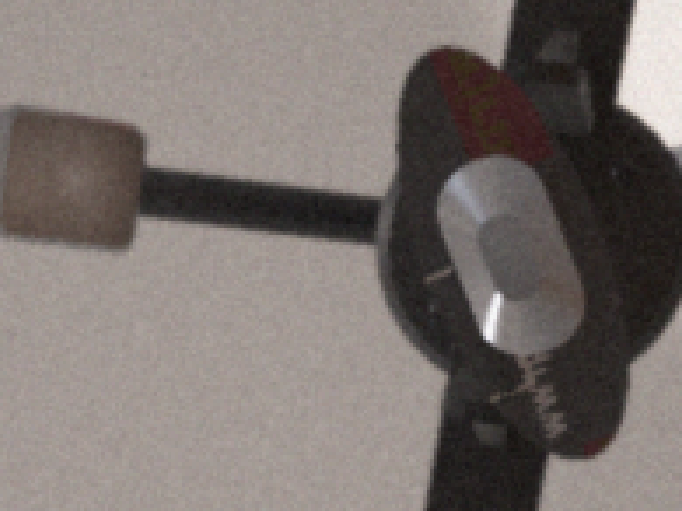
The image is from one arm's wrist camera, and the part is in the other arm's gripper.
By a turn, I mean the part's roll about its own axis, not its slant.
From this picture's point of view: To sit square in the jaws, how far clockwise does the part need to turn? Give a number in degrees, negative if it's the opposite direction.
30.9
